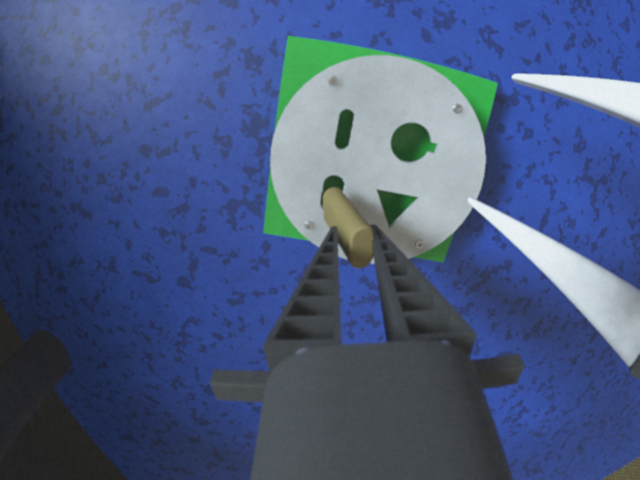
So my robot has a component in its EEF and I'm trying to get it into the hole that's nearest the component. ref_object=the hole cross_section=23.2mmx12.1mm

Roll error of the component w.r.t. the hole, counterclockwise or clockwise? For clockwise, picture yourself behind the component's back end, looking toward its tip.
Counterclockwise
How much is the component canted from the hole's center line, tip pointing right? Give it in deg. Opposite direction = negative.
-17.6
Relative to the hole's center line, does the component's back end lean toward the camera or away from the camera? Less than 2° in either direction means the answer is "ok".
Away
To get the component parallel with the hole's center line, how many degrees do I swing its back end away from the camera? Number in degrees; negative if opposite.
-2.9
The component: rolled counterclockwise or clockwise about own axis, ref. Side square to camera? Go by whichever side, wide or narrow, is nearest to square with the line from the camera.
Clockwise
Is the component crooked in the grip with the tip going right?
No
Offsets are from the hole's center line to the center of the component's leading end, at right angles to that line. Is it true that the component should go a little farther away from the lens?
No
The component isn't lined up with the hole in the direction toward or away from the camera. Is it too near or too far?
Too far
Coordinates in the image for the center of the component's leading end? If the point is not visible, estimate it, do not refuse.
(333, 205)
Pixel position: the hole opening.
(332, 194)
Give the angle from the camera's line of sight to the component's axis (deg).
30.4
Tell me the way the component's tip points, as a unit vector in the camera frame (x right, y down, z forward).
[-0.25, -0.50, 0.83]
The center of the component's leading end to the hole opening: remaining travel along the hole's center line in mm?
10 mm
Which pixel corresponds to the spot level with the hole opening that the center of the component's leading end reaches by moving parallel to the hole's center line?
(333, 199)
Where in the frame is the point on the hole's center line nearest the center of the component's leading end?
(332, 200)
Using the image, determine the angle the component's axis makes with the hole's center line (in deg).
17.8
